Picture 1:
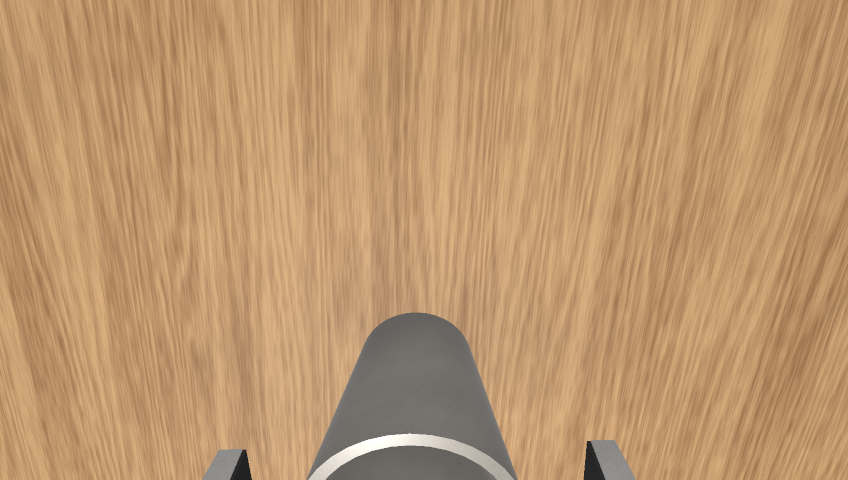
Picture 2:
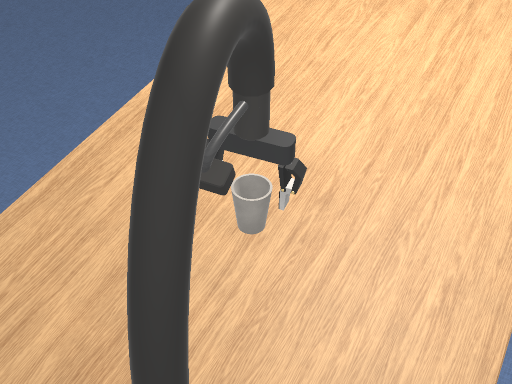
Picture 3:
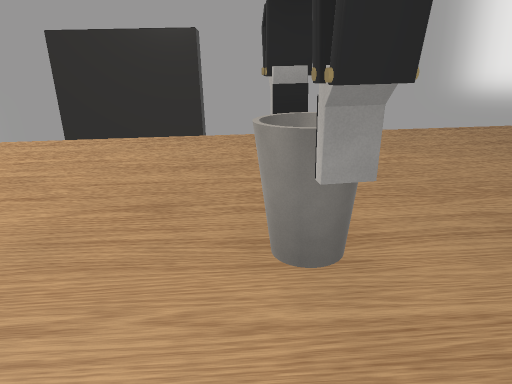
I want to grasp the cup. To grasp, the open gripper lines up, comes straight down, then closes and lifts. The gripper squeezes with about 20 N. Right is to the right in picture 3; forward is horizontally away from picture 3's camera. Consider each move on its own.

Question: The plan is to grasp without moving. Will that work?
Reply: Yes.

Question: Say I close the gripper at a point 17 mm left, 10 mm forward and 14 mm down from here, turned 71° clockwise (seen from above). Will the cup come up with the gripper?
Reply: Yes.

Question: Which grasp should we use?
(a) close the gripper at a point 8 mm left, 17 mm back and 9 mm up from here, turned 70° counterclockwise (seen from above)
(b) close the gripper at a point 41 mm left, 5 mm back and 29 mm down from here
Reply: (a)

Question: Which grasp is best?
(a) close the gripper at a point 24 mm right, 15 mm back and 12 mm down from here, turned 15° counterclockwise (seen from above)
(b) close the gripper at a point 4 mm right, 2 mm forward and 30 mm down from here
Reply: (b)

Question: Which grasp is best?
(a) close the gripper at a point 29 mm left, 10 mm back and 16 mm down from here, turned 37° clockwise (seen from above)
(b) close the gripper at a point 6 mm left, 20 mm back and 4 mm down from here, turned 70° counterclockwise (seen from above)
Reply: (b)

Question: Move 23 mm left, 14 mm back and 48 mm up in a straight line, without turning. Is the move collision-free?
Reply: Yes
